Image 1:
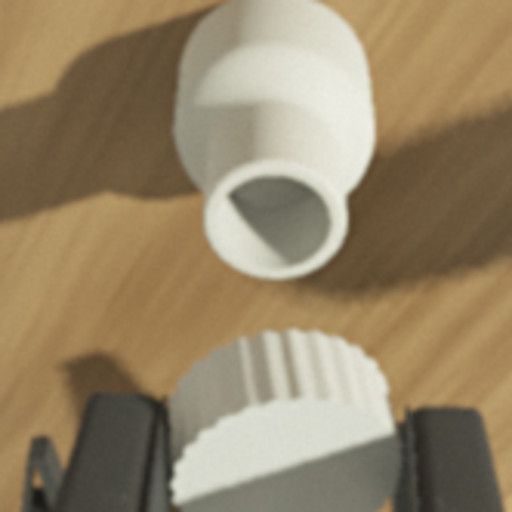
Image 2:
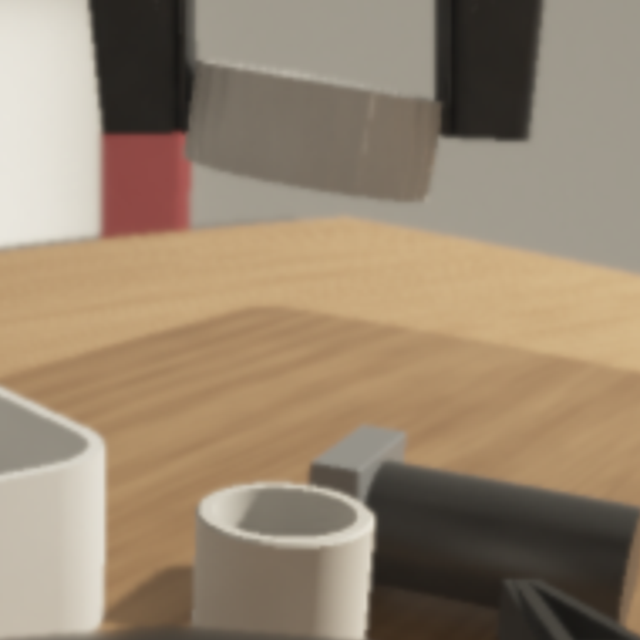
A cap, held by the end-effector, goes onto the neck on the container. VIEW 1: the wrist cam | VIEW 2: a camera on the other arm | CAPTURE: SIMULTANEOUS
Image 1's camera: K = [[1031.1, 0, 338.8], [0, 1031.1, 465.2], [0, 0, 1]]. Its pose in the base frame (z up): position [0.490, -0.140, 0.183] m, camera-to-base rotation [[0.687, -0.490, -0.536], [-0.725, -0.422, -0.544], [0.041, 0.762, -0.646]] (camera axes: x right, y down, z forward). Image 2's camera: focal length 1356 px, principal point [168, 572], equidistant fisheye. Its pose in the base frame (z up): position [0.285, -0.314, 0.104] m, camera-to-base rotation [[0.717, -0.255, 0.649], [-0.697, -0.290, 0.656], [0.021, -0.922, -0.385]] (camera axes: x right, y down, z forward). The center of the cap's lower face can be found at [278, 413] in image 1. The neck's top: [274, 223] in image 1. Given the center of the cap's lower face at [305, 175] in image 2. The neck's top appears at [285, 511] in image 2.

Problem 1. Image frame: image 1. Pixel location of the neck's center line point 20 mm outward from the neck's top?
[274, 304]
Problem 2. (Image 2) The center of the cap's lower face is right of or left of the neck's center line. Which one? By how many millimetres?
Right, 0.5 mm
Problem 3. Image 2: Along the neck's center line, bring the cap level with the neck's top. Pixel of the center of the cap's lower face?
[289, 509]
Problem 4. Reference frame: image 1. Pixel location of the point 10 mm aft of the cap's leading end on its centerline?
[288, 468]
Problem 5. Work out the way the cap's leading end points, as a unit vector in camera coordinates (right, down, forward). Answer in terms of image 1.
[-0.16, -0.76, 0.63]
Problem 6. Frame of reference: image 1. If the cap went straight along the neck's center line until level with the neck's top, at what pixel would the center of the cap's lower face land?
[277, 219]
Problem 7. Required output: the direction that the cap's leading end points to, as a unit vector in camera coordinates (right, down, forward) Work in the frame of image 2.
[-0.15, 0.91, 0.39]
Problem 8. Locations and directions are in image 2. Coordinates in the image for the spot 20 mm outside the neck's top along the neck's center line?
[292, 361]
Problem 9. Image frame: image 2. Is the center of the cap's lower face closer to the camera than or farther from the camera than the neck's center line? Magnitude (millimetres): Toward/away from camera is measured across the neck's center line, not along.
Farther, 0.8 mm
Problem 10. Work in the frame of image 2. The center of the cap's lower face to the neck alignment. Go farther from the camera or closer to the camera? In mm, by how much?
Closer, 0.8 mm
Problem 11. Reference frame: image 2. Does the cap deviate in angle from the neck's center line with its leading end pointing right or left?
Left
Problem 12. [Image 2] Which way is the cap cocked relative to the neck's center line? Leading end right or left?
Left
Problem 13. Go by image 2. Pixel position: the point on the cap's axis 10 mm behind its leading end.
[318, 95]
